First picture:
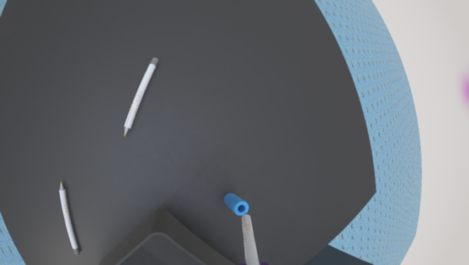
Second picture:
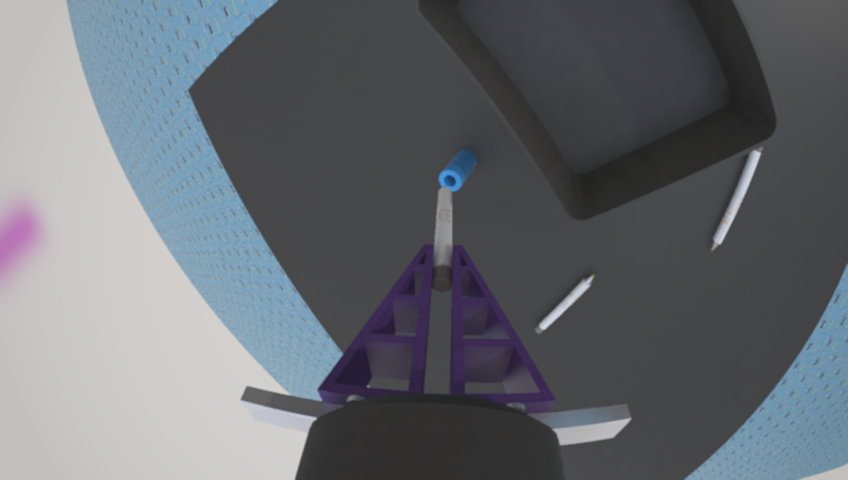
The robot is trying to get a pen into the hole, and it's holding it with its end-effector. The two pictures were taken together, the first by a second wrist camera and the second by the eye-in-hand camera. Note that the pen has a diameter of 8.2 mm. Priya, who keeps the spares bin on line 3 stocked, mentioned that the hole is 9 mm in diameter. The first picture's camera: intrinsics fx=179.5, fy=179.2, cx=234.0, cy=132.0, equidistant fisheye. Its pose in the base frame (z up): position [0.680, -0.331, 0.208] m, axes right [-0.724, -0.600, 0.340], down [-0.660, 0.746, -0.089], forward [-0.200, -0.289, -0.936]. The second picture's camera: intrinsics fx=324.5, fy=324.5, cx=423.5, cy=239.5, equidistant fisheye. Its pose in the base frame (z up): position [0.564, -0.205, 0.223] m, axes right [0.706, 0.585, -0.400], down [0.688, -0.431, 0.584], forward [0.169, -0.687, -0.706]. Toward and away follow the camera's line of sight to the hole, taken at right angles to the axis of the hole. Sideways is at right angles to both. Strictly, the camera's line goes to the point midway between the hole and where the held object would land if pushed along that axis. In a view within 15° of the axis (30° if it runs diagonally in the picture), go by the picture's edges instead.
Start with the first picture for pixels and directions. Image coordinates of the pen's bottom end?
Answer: (245, 213)
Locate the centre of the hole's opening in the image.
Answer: (241, 208)
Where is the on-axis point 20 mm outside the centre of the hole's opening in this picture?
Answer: (249, 214)
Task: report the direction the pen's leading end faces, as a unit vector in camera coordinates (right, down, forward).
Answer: [-0.01, -0.03, 1.00]
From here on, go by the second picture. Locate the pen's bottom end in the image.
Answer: (445, 186)
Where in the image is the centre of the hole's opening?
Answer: (450, 181)
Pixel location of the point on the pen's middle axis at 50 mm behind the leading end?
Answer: (444, 224)
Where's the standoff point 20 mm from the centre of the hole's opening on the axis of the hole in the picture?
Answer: (439, 195)
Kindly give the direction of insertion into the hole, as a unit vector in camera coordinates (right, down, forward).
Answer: [0.40, -0.58, 0.71]
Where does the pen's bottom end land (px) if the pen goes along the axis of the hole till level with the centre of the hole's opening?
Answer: (450, 179)
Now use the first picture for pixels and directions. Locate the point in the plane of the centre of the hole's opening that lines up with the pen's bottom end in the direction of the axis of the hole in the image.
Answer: (241, 209)
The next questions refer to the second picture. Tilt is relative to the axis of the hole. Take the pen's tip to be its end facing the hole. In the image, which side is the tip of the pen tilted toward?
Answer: Left
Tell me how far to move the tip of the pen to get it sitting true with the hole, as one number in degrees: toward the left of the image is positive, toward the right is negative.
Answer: -13°
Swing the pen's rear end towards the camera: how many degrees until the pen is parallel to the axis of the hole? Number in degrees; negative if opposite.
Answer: -16
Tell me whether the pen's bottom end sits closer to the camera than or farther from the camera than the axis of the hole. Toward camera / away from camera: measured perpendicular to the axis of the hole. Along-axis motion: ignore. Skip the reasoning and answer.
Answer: Closer
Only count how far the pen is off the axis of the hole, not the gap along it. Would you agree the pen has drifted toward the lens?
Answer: Yes
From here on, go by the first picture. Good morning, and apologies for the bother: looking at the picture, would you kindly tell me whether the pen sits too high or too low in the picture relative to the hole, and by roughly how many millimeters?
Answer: Too low, by 1 mm
